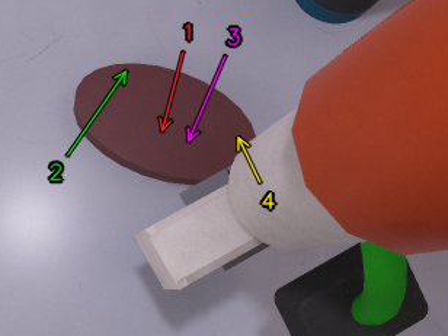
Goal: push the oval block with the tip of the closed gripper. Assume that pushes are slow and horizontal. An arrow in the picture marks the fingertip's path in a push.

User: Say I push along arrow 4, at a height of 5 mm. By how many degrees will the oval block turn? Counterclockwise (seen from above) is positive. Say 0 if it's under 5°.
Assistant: 17
